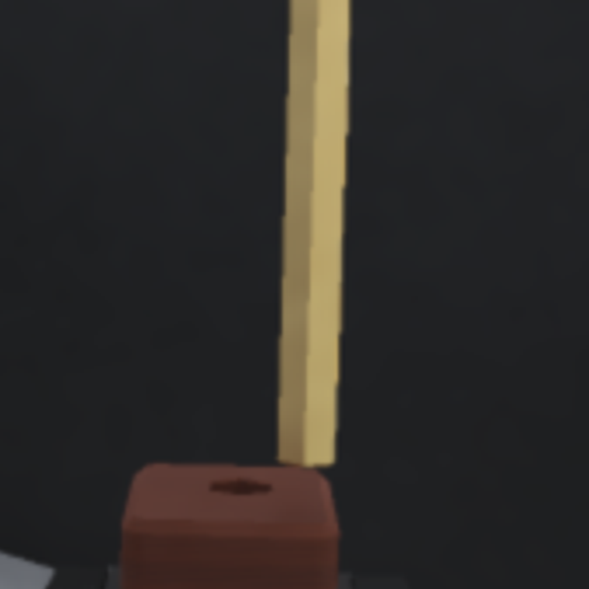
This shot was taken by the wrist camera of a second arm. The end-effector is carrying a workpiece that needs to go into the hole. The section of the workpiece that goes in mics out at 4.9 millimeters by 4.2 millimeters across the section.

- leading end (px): [306, 462]
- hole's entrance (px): [240, 486]
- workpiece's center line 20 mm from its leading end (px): [314, 205]
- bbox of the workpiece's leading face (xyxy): [278, 455, 334, 468]
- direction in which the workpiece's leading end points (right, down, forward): [-0.01, 0.98, 0.19]

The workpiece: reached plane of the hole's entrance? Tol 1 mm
no
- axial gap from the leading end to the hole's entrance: 2.9 mm
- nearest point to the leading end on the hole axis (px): [241, 451]
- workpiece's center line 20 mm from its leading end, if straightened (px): [314, 205]
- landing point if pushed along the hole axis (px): [305, 498]

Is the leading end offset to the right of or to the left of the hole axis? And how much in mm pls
5.2 mm right

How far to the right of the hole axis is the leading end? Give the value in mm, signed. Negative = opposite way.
5.2

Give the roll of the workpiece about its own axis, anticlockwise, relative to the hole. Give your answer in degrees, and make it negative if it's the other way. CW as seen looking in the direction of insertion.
-6

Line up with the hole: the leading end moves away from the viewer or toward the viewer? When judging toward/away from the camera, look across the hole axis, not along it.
away

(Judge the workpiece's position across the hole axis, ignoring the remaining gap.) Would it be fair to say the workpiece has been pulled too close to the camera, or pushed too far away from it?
pulled
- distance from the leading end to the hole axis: 6.1 mm
